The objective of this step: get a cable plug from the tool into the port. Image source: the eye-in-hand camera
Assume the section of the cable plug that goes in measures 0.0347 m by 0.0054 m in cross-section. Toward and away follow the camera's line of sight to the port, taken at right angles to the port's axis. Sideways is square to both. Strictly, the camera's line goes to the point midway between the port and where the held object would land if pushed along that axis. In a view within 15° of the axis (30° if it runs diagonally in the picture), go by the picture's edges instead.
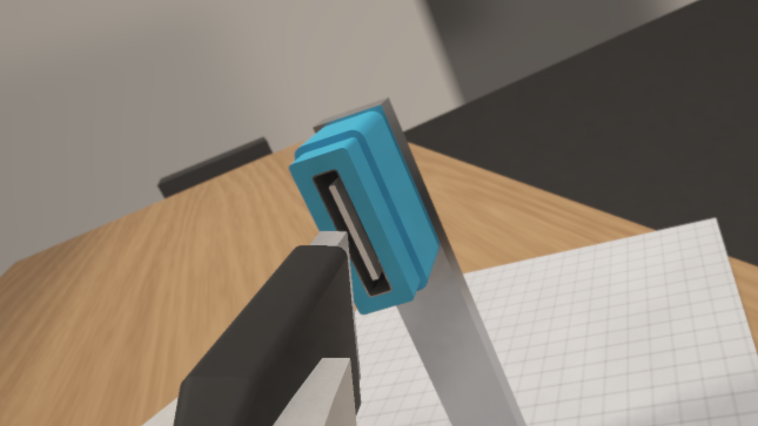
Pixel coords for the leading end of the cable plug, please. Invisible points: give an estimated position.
(341, 307)
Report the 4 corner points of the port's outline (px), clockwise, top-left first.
(312, 177), (335, 170), (391, 289), (370, 296)
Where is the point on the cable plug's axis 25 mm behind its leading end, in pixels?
(293, 393)
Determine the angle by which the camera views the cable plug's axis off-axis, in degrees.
37°
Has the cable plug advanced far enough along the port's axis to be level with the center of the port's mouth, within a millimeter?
no
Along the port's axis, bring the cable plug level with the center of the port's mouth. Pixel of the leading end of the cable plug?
(381, 237)
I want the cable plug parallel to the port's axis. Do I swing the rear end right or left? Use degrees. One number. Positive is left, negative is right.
0
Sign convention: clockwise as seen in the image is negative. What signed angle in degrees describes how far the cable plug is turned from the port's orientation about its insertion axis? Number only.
-19
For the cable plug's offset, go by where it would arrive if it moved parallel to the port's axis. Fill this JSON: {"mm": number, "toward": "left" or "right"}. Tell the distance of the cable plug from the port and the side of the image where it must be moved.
{"mm": 6.3, "toward": "left"}
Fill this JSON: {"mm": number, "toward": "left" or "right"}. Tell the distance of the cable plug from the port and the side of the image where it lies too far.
{"mm": 6.3, "toward": "right"}
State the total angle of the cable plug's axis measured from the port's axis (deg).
0°
